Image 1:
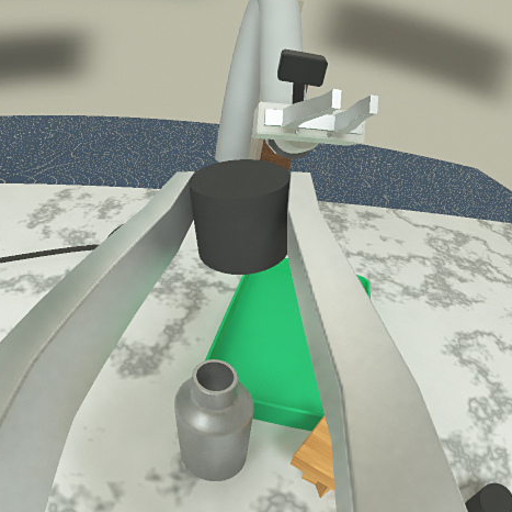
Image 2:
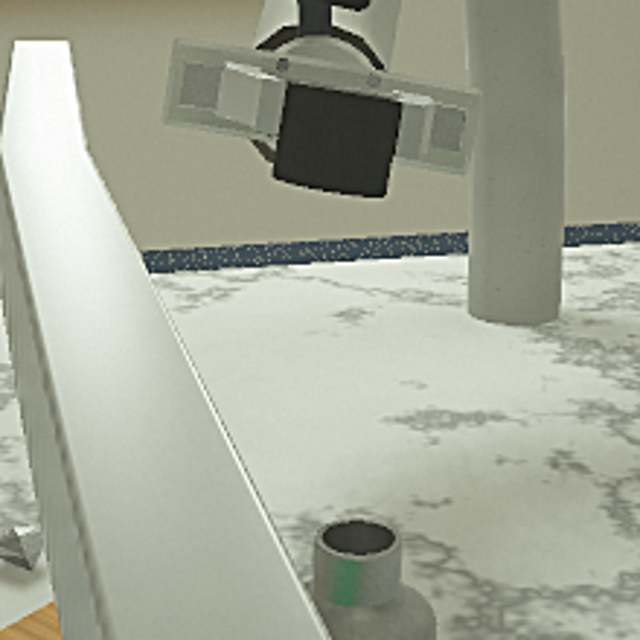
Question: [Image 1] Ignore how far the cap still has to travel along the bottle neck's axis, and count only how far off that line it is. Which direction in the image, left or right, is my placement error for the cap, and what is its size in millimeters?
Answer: Right, 6.9 mm

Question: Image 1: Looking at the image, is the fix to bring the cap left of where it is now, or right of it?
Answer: The fix is to bring it left.

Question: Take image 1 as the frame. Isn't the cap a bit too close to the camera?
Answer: Yes

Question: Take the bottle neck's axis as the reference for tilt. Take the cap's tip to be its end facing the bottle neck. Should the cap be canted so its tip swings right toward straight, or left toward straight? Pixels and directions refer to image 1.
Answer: Left

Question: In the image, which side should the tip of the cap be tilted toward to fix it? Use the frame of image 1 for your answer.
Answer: Left
